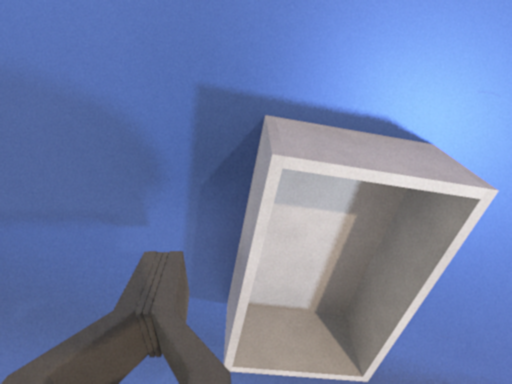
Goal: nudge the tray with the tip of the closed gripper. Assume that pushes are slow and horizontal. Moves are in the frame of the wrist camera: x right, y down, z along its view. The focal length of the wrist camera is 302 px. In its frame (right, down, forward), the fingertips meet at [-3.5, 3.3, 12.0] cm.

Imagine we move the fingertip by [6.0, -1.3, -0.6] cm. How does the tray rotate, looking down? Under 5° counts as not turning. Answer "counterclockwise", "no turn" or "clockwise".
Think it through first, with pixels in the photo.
The push goes from [167, 273] to [320, 244].
In the photo, it goes mostly right.
The center of mass is at [320, 256]. Projected to the push's height, it's at [330, 290].
The push's line passes above the center of mass.
Pushing right, above the center of mass, turns it clockwise.
Answer: clockwise

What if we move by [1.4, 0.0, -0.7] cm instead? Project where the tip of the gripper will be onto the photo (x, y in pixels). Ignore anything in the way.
[198, 279]

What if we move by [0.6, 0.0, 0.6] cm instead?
[186, 269]

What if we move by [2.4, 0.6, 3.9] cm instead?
[235, 264]

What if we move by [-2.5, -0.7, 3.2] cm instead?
[136, 242]

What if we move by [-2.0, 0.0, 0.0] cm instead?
[118, 273]

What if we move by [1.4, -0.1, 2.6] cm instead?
[211, 257]
